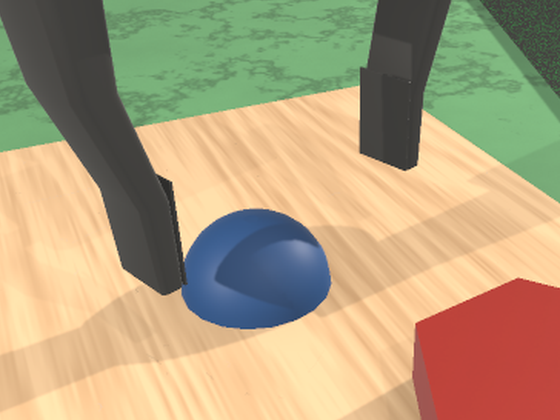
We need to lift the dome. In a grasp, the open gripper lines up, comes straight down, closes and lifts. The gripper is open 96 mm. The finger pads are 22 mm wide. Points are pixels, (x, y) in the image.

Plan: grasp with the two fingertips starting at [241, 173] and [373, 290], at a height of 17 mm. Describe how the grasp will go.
It slips out of the fingers as they lift.
